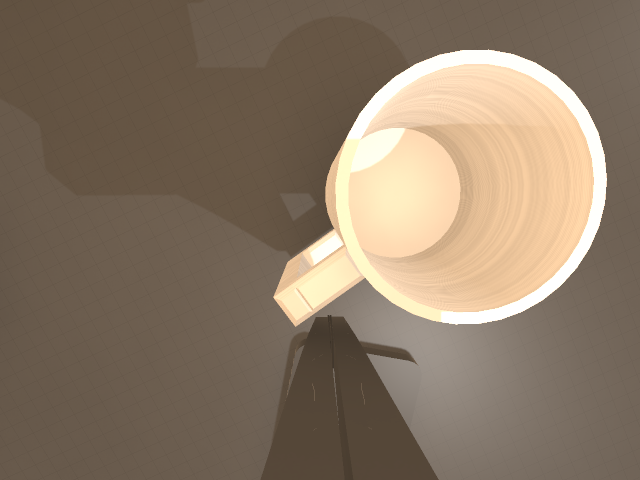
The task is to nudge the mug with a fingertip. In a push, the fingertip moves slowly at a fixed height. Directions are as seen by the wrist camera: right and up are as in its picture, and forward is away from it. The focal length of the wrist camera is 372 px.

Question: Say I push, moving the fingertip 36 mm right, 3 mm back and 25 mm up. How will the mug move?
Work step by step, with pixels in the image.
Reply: The push goes from (329, 327) to (423, 262).
In the image, it goes mostly right.
The center of mass is at (404, 202). Projected to the push's height, it's at (414, 203).
The push's line passes below the center of mass.
Pushing right, below the center of mass, turns it counterclockwise.
Answer: It slides, and turns counterclockwise by about 25° (seen from above).

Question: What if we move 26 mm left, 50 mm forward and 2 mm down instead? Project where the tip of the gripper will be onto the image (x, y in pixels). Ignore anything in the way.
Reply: (277, 309)

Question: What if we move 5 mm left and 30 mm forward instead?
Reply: (316, 312)

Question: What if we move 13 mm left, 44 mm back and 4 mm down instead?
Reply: (287, 379)

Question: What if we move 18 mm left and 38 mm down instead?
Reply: (284, 425)
